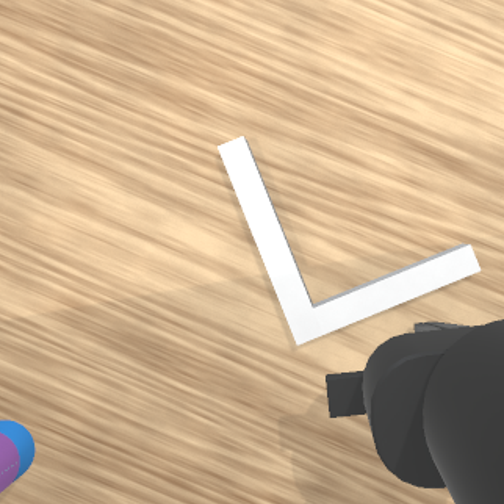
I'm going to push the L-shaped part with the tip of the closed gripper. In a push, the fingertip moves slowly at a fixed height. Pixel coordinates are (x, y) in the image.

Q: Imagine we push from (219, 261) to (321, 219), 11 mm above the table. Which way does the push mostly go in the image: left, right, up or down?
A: right

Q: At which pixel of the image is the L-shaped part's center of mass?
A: (326, 261)

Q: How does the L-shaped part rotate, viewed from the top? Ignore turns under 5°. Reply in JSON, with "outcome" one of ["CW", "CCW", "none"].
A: {"outcome": "CW"}
